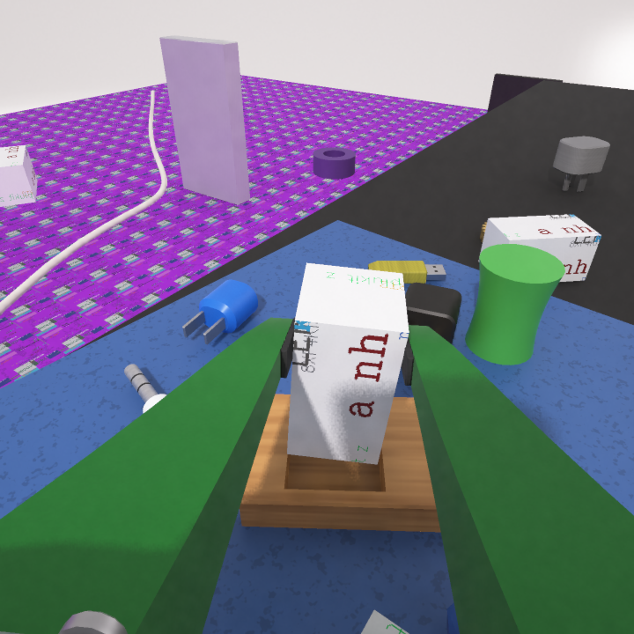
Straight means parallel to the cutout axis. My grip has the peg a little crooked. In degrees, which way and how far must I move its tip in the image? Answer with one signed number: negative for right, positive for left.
-4°
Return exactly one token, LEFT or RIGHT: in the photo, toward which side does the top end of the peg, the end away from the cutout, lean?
RIGHT
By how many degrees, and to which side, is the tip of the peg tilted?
4° to the left
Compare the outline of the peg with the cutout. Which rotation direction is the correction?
Counterclockwise
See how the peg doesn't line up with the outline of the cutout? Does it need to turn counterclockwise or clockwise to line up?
counterclockwise
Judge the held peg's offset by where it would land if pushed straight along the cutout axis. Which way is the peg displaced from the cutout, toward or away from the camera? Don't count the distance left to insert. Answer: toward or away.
away
